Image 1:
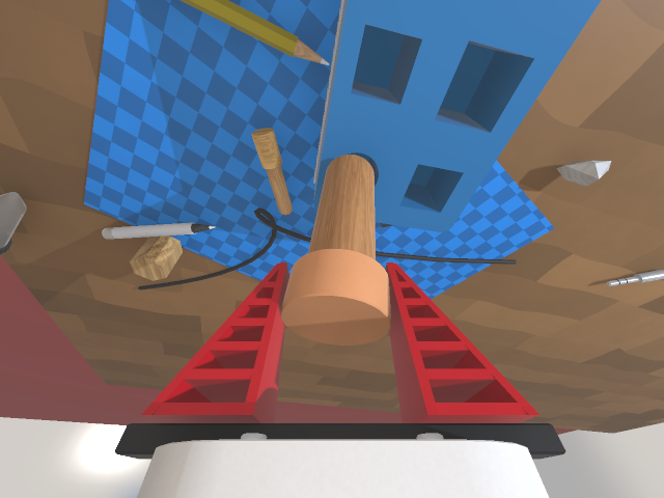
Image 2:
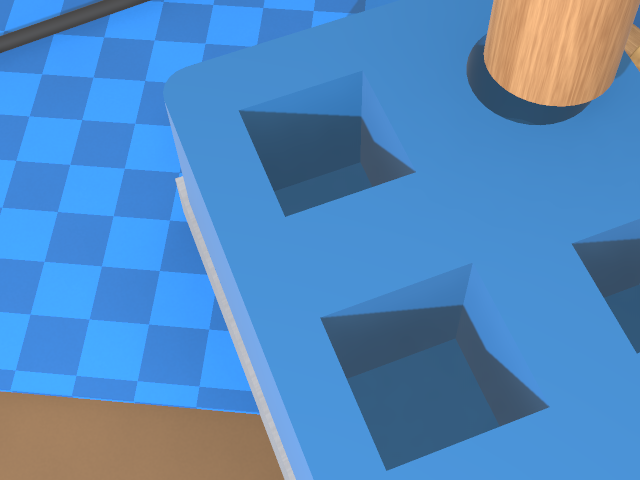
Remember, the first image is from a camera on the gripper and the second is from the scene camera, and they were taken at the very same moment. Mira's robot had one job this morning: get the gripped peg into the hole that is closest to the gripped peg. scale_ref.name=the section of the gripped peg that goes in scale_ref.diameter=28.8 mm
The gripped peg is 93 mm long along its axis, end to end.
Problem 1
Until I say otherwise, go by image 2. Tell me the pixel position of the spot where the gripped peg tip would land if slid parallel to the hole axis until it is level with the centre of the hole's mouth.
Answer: (547, 69)
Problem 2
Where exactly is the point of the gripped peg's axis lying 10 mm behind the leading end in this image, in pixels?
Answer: (559, 23)
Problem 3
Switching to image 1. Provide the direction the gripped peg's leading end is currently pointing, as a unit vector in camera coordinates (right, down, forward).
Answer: [0.10, -0.74, 0.66]
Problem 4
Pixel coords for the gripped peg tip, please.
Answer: (349, 177)
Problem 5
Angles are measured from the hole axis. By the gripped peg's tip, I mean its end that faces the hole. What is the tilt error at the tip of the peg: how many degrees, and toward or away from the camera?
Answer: 4° toward the camera
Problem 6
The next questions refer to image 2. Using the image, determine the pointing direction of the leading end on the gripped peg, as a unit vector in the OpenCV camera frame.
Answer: [-0.01, 0.61, 0.79]
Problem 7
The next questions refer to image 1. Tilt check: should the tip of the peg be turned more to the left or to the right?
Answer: left
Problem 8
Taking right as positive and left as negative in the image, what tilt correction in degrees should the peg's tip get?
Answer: -7°
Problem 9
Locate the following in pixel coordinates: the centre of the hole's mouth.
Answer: (354, 176)
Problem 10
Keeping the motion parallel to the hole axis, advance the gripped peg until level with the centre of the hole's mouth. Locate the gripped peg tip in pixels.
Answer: (349, 174)
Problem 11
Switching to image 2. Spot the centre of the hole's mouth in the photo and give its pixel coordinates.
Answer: (532, 72)
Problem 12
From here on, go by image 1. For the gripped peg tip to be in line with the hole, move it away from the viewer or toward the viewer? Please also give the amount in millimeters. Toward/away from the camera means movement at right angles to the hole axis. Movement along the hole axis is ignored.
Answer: 1.7 mm away
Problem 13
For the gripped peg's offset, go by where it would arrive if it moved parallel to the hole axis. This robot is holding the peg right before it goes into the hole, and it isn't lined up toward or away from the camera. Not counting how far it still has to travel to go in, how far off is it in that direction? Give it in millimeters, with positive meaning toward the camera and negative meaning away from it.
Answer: +1.7 mm
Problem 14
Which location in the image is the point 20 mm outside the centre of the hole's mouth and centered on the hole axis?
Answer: (357, 193)
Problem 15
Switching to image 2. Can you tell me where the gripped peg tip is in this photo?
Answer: (549, 59)
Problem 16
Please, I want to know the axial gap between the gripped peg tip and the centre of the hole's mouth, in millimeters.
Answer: 3.3
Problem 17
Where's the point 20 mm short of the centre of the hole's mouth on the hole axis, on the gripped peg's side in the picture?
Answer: (547, 9)
